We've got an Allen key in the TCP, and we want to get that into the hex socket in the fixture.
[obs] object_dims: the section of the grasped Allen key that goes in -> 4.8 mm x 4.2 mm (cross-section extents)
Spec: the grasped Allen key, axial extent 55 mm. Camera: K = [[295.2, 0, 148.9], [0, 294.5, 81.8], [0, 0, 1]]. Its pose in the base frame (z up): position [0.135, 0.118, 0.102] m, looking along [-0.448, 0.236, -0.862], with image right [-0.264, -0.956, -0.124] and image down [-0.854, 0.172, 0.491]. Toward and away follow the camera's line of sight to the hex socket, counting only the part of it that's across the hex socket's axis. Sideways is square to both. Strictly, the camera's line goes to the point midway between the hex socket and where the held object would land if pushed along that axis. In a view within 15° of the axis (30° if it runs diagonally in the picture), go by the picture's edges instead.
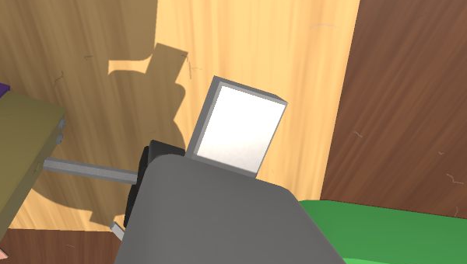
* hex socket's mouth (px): (36, 168)
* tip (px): (45, 163)
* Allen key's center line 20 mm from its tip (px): (96, 171)
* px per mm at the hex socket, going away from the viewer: 0.6
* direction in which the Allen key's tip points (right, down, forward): [-0.99, -0.14, 0.07]
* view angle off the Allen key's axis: 69.9°
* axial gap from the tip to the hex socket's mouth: 1.7 mm

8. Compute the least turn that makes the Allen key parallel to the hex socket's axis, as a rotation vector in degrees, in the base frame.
[0, 0, -11]

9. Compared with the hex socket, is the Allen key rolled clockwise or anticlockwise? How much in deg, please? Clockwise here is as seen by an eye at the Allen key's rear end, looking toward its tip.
Unclear from this view: probably between 47.0° clockwise and 11.0° clockwise. I'd look again from closer, or from another side.

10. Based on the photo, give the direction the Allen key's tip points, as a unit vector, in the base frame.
[0.35, 0.94, 0.00]

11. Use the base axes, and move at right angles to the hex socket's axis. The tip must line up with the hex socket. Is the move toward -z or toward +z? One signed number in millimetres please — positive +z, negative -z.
3.6

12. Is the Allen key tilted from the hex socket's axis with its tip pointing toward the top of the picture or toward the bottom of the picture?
down

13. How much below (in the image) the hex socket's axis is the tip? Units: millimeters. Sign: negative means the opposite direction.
-2.8

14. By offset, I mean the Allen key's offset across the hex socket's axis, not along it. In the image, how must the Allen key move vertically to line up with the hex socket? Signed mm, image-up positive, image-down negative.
-2.8 mm
